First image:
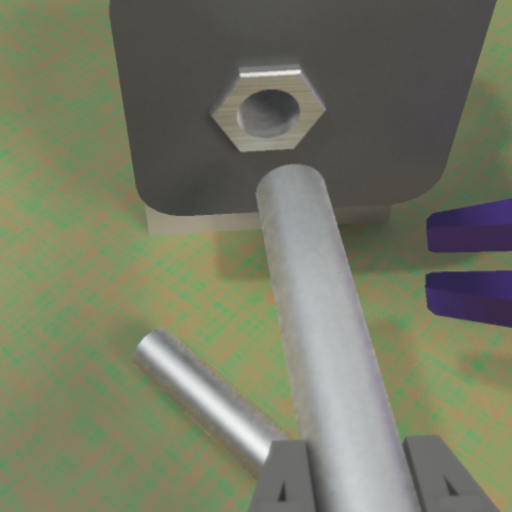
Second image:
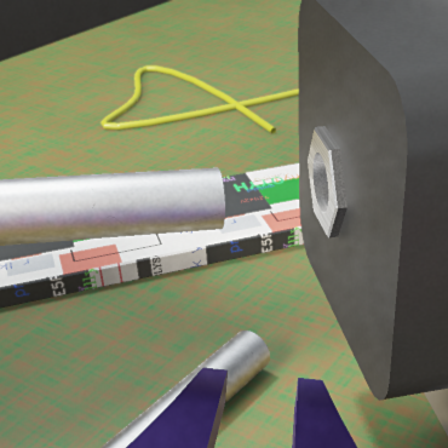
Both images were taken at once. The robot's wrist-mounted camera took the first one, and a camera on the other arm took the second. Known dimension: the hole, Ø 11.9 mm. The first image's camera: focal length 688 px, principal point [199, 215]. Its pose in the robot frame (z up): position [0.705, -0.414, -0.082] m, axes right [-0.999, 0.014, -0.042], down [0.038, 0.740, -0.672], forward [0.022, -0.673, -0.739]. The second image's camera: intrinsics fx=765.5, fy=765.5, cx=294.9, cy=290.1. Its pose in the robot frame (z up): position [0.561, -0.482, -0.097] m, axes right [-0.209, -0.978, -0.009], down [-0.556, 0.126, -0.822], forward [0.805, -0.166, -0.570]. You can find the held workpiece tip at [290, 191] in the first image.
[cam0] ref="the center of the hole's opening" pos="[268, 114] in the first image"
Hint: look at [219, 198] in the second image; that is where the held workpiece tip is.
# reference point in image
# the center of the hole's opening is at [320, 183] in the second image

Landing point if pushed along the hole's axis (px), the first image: [276, 114]
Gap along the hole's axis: 2.04 cm
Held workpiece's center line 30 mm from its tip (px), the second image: [56, 209]
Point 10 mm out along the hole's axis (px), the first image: [274, 150]
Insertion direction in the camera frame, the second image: [0.97, -0.14, 0.19]
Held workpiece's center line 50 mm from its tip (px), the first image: [357, 474]
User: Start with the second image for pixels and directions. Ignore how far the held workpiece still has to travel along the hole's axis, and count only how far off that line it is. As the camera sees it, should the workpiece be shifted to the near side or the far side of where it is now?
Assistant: the far side
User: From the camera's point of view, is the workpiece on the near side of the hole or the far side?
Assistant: The near side.
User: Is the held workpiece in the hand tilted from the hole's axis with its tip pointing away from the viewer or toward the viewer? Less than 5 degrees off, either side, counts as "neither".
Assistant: neither
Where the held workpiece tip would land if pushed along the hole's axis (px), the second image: [322, 186]
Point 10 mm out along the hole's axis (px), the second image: [271, 188]
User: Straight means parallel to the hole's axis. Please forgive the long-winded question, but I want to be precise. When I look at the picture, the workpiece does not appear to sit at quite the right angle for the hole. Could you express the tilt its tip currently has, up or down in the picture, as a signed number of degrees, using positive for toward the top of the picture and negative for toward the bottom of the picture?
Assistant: -3°
